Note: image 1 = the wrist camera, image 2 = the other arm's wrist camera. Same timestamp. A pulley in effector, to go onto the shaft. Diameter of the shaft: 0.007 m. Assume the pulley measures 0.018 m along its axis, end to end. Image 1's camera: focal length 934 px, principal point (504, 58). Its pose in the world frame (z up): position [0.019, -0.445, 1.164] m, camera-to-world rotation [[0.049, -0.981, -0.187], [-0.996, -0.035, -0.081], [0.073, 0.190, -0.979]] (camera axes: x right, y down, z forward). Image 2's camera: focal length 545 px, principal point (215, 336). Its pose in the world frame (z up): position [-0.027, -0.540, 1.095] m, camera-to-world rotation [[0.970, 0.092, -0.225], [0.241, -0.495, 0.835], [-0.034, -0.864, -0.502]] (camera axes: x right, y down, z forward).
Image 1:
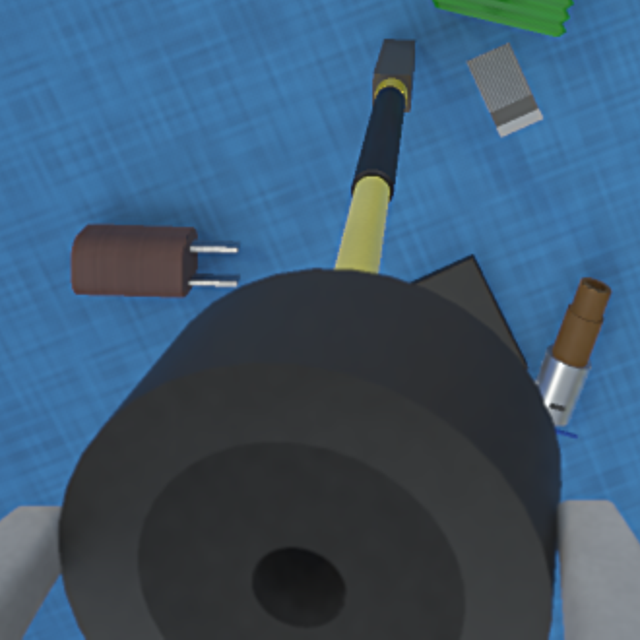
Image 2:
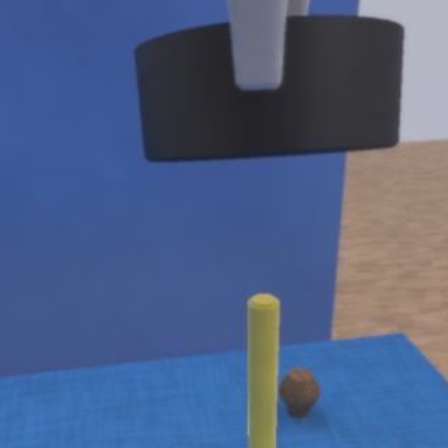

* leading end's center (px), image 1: (351, 456)
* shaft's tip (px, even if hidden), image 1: (345, 329)
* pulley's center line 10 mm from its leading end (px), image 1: (324, 524)
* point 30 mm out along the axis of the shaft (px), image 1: (319, 460)
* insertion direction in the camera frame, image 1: [-0.07, -0.19, 0.98]
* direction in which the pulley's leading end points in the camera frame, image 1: [0.11, -0.25, 0.96]
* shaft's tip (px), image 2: (263, 298)
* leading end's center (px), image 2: (268, 154)
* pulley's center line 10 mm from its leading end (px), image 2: (267, 94)
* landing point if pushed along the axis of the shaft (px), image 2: (266, 306)
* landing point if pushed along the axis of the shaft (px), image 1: (371, 321)

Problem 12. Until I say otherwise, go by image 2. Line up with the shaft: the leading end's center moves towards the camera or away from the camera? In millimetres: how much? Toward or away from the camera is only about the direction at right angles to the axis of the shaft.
3.7 mm away

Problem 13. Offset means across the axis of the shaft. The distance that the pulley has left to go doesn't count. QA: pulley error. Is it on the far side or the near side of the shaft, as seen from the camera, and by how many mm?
Near side, 3.7 mm

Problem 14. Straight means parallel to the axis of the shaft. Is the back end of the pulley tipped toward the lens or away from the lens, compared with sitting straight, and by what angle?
Away from the lens, 11°

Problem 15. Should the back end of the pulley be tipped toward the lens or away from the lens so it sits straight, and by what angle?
Toward the lens, 11°

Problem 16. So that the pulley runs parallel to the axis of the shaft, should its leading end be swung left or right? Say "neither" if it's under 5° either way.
neither

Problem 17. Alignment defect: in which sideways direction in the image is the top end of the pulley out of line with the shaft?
Left

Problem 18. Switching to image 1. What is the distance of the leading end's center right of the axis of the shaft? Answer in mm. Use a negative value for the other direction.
3.4

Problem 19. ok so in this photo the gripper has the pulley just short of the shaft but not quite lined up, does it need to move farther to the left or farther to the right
farther to the left
